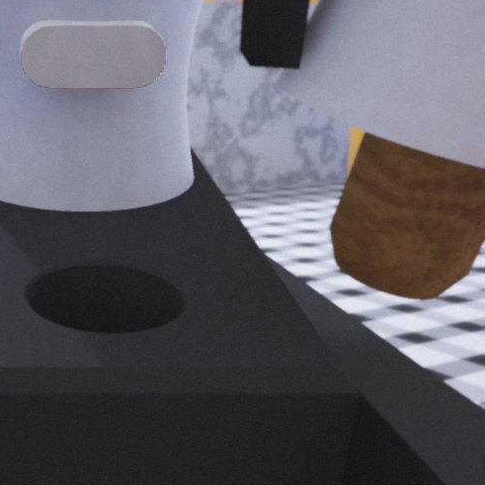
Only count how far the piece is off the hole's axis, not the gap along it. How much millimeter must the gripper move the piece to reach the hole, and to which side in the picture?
28.2 mm to the left
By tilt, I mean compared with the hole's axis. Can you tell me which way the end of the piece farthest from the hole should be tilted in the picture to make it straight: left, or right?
Left
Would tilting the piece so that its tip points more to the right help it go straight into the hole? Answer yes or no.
yes
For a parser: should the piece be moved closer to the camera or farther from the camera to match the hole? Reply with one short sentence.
It should be moved closer to the camera.
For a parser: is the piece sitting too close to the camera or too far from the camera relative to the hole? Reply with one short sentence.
It is too far from the camera.
